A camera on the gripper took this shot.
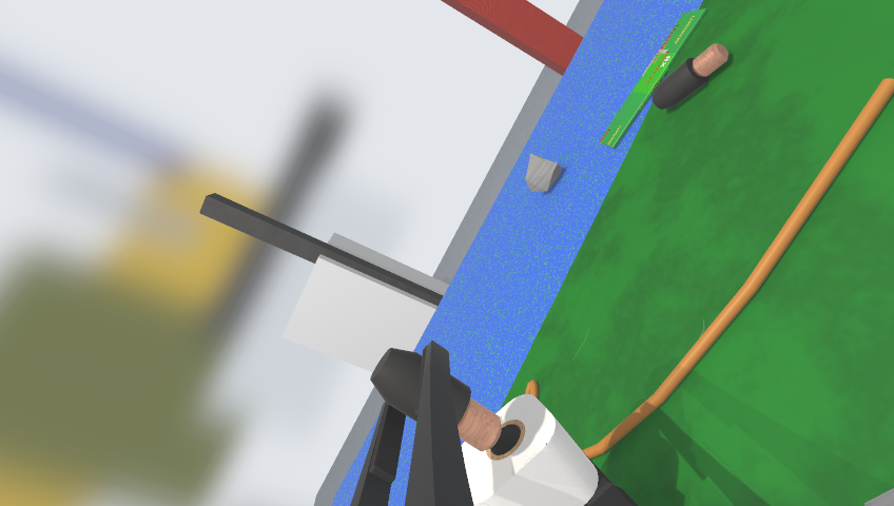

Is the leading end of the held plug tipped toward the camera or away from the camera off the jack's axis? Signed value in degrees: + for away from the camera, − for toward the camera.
-7
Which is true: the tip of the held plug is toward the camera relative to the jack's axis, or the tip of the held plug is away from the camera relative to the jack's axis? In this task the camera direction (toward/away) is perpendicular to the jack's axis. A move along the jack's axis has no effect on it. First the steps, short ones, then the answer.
Leading end at (493, 435), jack at (505, 439)
Gap along the axis ≈ 8.6 mm
Pushed straight in, it lands at (510, 455)
Its miss has a component of 15.1 px toward the camera
Scale that way ≈ 2.02 px/mm
Offset = 15.1 / 2.02 = 7.5 mm
Final answer: toward
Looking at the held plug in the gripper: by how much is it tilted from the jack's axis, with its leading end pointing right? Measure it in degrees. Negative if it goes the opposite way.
15
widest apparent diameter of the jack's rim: 38 px
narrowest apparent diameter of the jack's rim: 22 px
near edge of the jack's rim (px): (513, 447)
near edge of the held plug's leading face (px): (497, 441)
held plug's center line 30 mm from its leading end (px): (409, 381)
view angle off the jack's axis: 56°
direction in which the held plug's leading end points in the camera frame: [0.81, 0.57, 0.13]
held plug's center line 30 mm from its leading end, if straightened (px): (429, 362)
